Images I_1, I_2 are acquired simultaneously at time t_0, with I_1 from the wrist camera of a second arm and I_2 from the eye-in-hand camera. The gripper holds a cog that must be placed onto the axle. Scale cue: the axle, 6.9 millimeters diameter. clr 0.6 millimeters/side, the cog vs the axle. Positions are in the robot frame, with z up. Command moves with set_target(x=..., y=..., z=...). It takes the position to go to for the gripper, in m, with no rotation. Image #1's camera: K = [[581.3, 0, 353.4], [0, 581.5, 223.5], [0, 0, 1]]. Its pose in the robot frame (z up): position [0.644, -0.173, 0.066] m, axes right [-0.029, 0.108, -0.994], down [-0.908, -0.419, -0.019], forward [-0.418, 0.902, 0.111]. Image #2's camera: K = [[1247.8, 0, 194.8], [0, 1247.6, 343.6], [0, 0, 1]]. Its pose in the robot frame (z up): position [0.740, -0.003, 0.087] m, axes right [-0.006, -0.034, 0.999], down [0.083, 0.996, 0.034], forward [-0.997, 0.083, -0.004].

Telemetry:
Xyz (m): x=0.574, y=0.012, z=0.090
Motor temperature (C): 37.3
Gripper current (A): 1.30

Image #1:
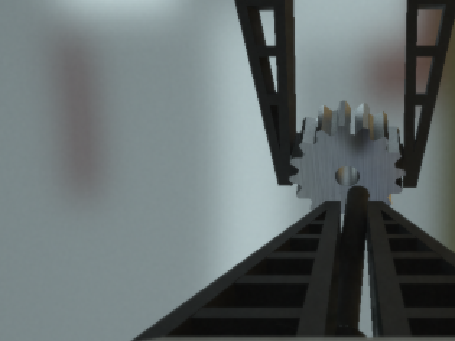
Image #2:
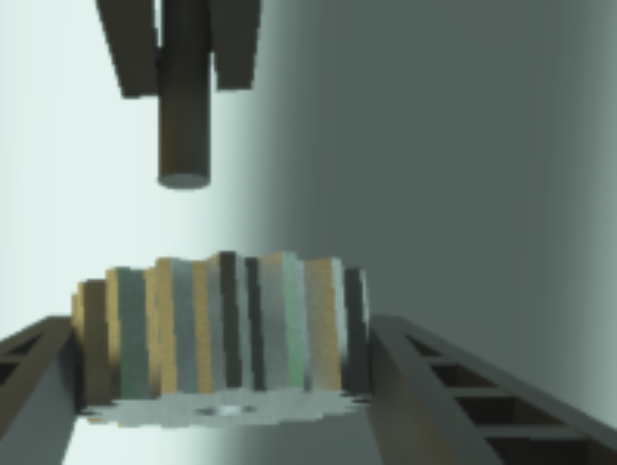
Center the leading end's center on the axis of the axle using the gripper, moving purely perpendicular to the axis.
set_target(x=0.577, y=0.011, z=0.085)

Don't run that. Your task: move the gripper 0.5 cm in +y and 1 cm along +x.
set_target(x=0.584, y=0.017, z=0.090)
